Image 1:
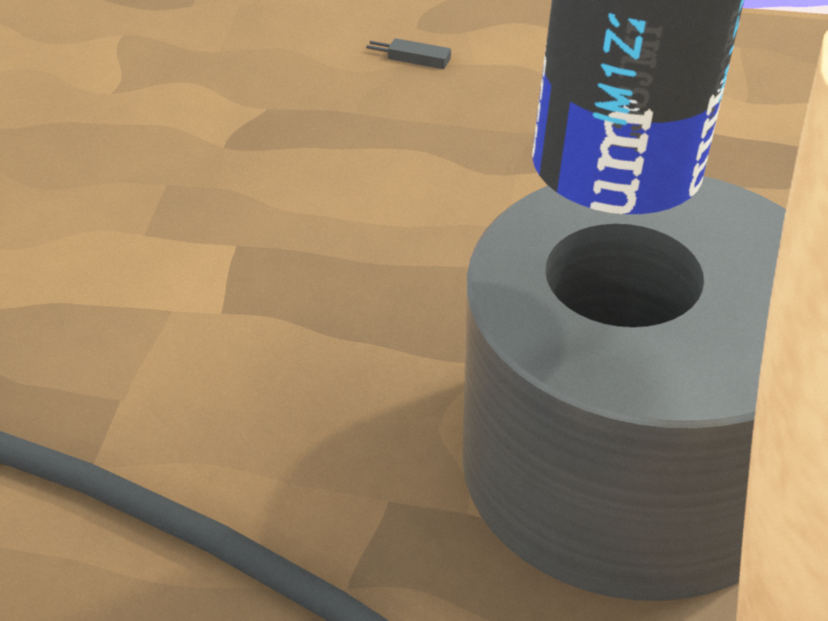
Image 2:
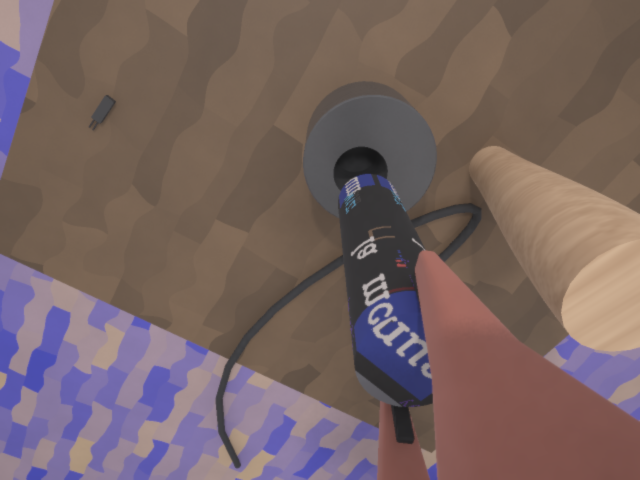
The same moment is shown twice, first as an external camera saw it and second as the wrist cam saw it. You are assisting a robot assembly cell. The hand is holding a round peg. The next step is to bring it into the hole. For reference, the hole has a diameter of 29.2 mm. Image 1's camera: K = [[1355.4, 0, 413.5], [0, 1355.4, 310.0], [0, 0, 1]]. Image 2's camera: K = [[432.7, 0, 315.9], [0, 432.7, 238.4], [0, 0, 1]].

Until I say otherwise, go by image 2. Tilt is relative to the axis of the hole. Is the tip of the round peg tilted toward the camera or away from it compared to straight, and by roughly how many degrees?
Away from the camera, 3°
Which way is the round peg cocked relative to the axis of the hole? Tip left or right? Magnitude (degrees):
1 degree left
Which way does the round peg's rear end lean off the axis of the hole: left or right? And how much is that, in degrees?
1 degree right
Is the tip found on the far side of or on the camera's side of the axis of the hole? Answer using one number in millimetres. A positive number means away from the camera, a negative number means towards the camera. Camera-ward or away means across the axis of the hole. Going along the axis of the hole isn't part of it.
5.6
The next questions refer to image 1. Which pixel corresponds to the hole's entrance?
(624, 273)
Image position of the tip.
(617, 161)
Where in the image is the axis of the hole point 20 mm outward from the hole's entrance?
(635, 187)
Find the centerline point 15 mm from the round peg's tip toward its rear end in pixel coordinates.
(631, 86)
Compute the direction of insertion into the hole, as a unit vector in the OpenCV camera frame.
[0.01, 0.74, 0.68]
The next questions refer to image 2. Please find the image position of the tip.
(367, 203)
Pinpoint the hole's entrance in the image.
(360, 173)
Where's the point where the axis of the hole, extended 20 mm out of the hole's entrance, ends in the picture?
(363, 186)
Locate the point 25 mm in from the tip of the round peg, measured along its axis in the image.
(373, 222)
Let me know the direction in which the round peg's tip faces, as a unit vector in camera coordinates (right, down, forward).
[0.01, -0.41, 0.91]
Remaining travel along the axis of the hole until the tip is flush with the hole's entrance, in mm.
28.2 mm
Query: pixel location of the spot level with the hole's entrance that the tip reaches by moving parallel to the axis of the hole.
(363, 182)
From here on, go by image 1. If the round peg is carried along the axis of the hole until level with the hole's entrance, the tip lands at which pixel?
(603, 286)
